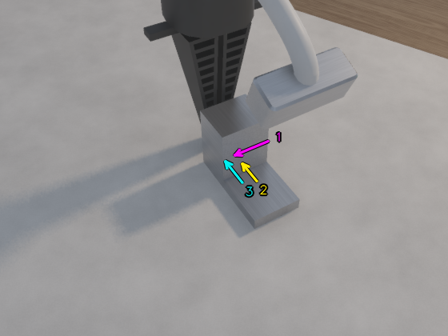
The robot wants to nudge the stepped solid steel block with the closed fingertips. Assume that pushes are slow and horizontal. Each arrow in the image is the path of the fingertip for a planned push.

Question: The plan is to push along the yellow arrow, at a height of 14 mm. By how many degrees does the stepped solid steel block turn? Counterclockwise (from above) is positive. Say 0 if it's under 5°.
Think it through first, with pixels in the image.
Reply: The push goes from [256, 181] to [242, 163].
In the image, it goes mostly up.
The center of mass is at [239, 151]. Projected to the push's height, it's at [239, 160].
The push's line passes through the center of mass.
Pushing up, through the center of mass, slides it with almost no turn.
Answer: 0
